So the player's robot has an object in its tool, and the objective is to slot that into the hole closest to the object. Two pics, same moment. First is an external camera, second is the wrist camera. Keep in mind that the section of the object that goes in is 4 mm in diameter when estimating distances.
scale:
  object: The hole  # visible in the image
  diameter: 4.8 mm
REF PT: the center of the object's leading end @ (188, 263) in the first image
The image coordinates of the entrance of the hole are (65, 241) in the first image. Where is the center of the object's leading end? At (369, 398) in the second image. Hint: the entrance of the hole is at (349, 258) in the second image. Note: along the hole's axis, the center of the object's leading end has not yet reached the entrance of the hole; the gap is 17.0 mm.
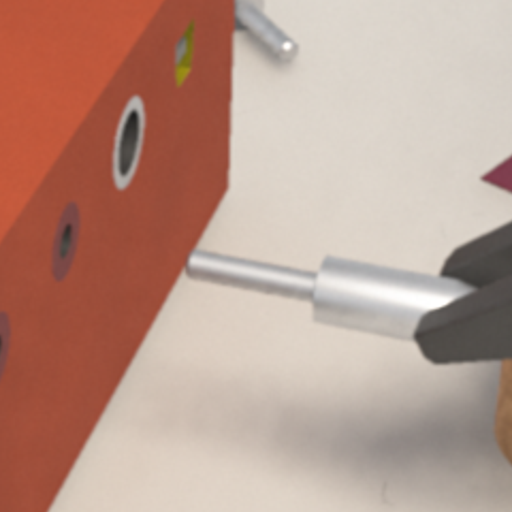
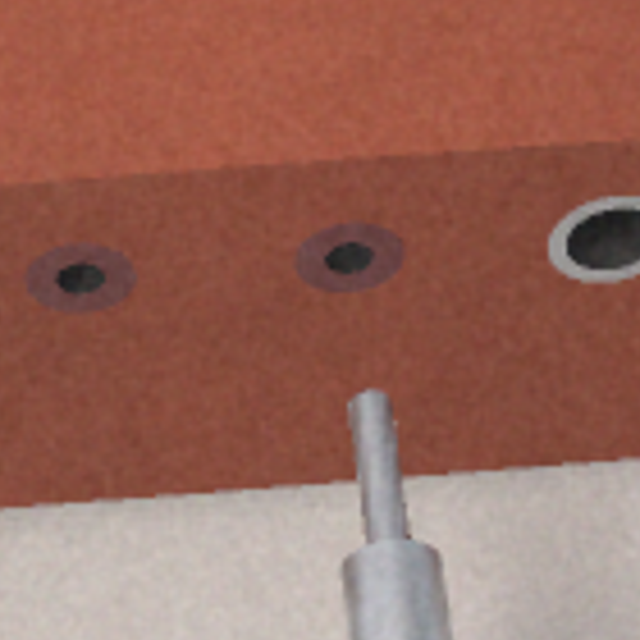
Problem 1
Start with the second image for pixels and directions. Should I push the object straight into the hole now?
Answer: Yes. It's lined up and straight, so push it straight in.
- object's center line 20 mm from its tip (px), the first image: (336, 291)
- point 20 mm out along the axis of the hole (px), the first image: (210, 269)
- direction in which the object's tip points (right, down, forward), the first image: [-0.96, -0.19, 0.18]
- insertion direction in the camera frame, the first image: [-0.96, -0.19, 0.18]
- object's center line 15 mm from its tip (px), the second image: (387, 537)
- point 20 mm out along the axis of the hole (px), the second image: (372, 427)
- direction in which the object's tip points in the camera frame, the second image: [-0.06, -0.82, 0.57]
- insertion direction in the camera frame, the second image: [-0.06, -0.82, 0.57]
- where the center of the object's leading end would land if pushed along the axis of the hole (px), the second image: (349, 255)
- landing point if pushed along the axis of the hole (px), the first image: (65, 239)
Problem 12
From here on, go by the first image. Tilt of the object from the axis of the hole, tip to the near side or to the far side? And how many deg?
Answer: 0°
